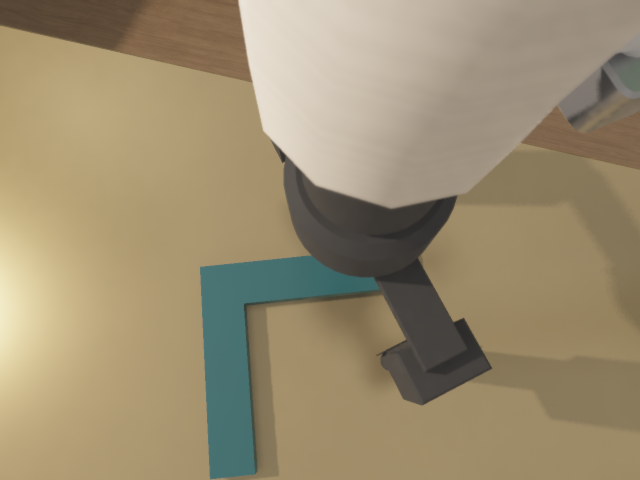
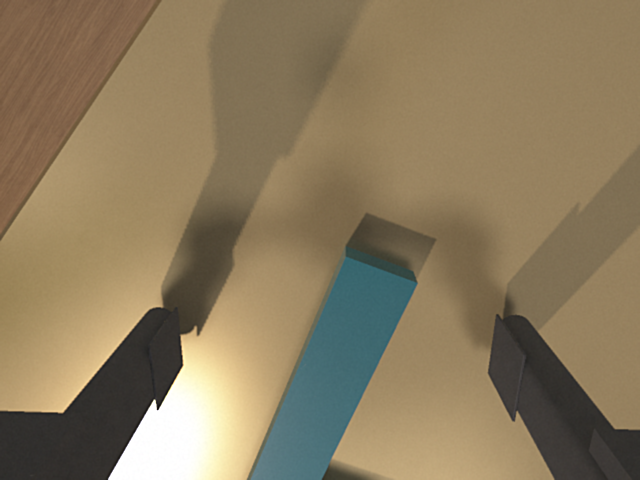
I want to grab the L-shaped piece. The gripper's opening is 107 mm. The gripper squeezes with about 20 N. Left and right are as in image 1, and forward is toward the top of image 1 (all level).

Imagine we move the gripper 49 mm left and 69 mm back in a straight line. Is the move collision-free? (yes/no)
no
